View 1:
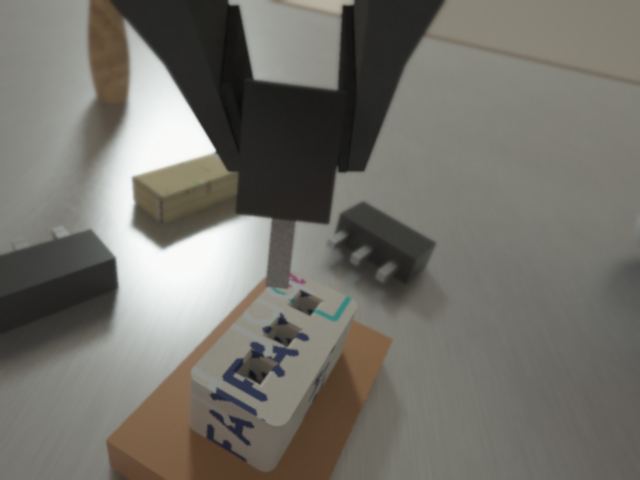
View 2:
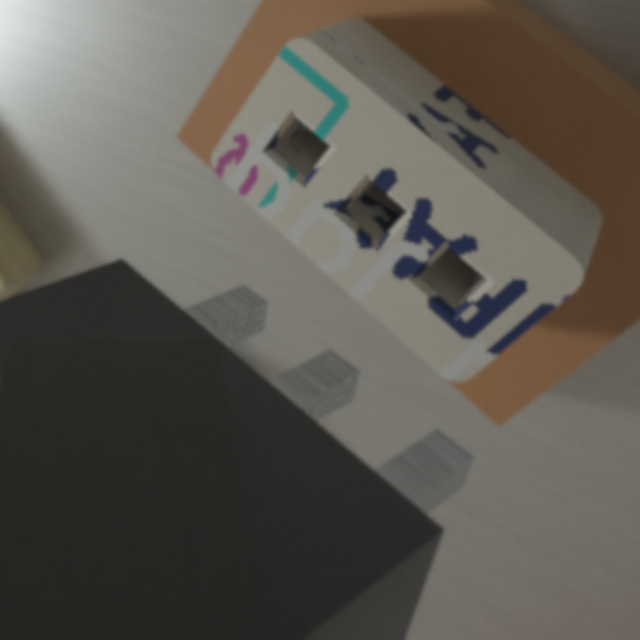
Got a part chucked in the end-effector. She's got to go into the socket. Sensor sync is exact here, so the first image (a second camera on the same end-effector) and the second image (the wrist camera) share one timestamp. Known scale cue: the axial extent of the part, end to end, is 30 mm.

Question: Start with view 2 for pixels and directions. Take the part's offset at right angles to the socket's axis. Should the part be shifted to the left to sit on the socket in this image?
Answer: Yes
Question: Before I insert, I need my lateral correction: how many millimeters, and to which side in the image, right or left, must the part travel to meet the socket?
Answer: 7.2 mm, left
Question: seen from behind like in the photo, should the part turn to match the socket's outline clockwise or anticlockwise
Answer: clockwise
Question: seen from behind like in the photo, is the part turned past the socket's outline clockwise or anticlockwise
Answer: anticlockwise
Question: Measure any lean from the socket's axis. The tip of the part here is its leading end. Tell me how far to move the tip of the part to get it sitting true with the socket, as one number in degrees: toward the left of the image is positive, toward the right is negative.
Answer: 20.2°
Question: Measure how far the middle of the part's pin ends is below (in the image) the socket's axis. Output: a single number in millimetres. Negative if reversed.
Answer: +4.7
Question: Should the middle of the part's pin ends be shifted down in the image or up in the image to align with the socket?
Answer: up
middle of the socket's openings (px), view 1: (283, 332)
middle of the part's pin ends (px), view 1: (281, 259)
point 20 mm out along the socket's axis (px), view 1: (296, 268)
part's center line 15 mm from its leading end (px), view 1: (290, 178)
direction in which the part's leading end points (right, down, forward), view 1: [-0.12, 0.95, 0.28]
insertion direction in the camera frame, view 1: [-0.19, 0.79, 0.58]
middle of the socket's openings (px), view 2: (372, 213)
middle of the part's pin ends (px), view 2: (341, 374)
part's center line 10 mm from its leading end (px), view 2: (262, 416)
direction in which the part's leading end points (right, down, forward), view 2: [0.79, -0.25, 0.56]
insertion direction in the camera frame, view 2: [0.53, -0.31, 0.78]
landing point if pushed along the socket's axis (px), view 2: (427, 262)
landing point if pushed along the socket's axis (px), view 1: (263, 356)
